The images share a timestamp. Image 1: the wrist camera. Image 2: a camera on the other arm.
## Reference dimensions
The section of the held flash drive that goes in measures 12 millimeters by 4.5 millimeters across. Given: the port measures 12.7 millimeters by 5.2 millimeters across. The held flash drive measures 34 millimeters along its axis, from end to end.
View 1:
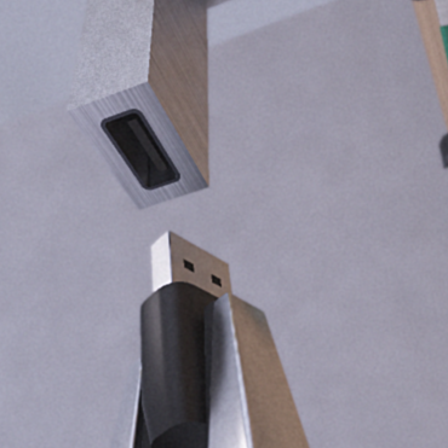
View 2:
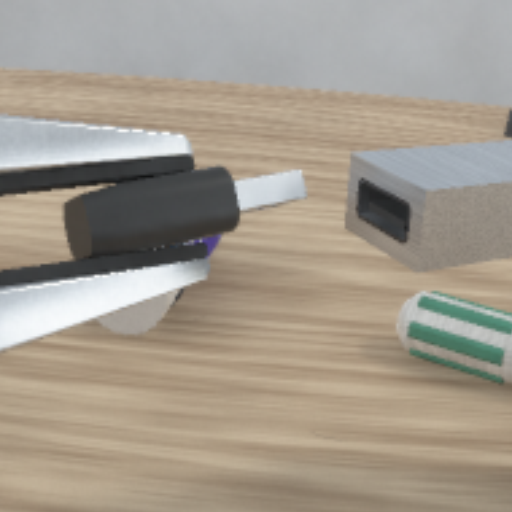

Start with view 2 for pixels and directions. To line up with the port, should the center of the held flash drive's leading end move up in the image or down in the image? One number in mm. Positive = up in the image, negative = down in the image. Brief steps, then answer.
Tip at (288, 188), port at (382, 210)
Gap along the axis ≈ 7.6 mm
Pushed straight in, it lands at (330, 184)
Its miss has a component of 31.3 px up in the image
Scale that way ≈ 6.53 px/mm
Offset = 31.3 / 6.53 = 4.8 mm
Final answer: -4.8
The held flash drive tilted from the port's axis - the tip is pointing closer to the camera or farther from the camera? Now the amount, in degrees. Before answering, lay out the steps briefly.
Tip at (288, 188)
30 mm back along its center line: (104, 223)
If it were straight, that would be at (104, 207)
The difference has a component of 1.6 px farther from the camera
At about 2.08 px/mm, that's 1.6 / 2.08 = 0.8 mm
Its tail end leans asin(0.8 / 30) = 2° that way, so its tip points closer to the camera
Final answer: closer, 2°
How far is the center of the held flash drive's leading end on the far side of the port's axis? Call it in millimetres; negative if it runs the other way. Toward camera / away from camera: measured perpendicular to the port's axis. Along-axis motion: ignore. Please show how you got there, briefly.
View 2: tip at (288, 188), port at (382, 210)
View 1: tip at (190, 254), port at (142, 151)
Let g be the gap along the axis, d the offset away from view 2's camera, and s the offset downward in view 2
s ≈ -4.8 mm
In view 2 it looks 14.1 mm out along the axis: 0.84 g + 0.55 d + 0.01 s = 14.1
In view 1 it looks 8.5 mm across the axis (right is positive): 0.8 d + 0.61 s = 8.5
Solving: g = 7.5 mm, d = 14.3 mm
Final answer: 14.3
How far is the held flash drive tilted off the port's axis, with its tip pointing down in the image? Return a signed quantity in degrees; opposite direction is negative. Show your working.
Tip at (288, 188)
30 mm back along its center line: (104, 223)
If it were straight, that would be at (104, 207)
The difference has a component of 15.7 px down in the image
At about 7.0 px/mm, that's 15.7 / 7.0 = 2.2 mm
Its tail end leans asin(2.2 / 30) = 4° that way, so its tip points up in the image
Final answer: -4
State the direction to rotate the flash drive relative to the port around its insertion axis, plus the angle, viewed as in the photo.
clockwise, 25°
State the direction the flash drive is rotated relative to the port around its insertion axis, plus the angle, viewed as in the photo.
counterclockwise, 25°
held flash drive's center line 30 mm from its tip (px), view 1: (205, 419)
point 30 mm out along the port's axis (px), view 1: (129, 313)
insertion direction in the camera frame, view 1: [-0.07, -0.80, 0.60]
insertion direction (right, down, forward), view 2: [0.85, -0.10, 0.52]
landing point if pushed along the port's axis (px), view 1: (191, 220)
